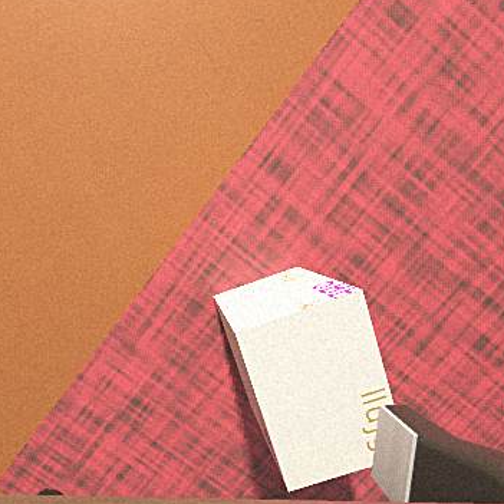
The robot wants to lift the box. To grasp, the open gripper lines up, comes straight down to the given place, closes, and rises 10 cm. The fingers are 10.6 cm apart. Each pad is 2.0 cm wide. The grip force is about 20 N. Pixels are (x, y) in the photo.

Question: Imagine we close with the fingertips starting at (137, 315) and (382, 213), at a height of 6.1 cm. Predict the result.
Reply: The fingers miss it, and close on air.
